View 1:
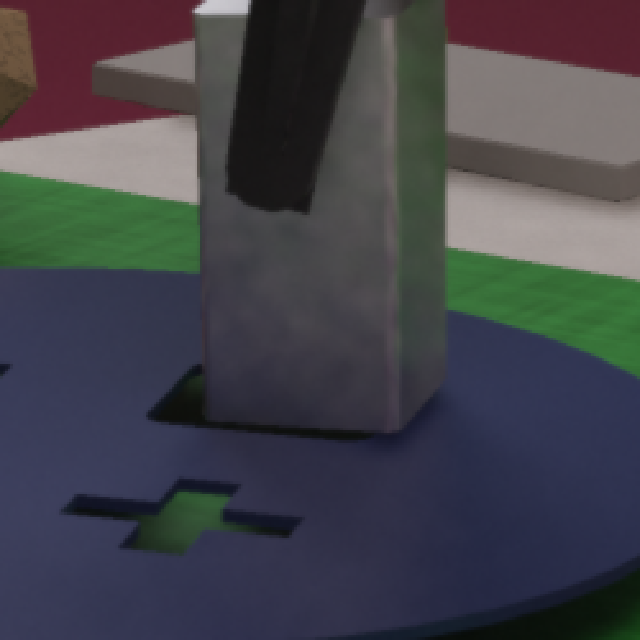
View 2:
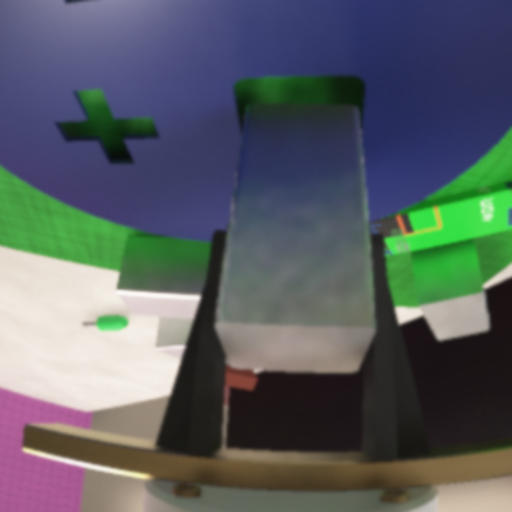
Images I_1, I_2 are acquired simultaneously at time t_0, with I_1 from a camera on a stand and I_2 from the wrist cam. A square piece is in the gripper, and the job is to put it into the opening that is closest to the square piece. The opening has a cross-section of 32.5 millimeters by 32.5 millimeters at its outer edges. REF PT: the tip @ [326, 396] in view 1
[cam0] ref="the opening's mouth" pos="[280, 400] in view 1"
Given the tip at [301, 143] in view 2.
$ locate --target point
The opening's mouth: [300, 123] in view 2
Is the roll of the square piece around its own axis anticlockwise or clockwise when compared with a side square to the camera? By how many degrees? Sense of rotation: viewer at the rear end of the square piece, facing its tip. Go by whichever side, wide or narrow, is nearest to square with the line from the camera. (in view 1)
Clockwise, 16 deg

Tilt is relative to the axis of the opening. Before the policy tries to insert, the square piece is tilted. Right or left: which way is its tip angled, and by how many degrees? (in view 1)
Right, 3 degrees

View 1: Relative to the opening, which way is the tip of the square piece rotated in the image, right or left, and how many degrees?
Right, 3 degrees

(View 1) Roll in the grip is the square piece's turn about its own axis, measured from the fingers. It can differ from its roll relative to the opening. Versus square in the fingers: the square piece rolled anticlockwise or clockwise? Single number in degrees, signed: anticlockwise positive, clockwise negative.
0

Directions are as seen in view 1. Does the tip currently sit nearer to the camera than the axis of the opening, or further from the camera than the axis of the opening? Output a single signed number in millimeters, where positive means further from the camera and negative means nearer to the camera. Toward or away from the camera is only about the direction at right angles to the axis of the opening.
-1.5

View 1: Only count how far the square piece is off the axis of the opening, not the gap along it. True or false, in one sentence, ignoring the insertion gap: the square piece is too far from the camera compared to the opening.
False, it is not too far from the camera.

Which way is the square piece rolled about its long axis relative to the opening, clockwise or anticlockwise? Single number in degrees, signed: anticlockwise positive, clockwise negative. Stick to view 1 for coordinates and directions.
-3

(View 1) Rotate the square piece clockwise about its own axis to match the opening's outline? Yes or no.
No
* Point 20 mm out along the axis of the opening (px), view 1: [285, 263]
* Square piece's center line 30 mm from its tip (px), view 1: [323, 189]
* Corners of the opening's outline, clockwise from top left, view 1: [198, 359], [416, 380], [367, 443], [139, 421]
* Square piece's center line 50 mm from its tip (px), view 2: [295, 318]
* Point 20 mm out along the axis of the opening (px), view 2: [300, 185]
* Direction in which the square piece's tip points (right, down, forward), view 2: [0.05, -0.74, 0.68]
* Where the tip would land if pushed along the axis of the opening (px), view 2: [301, 140]
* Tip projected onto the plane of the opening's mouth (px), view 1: [326, 405]
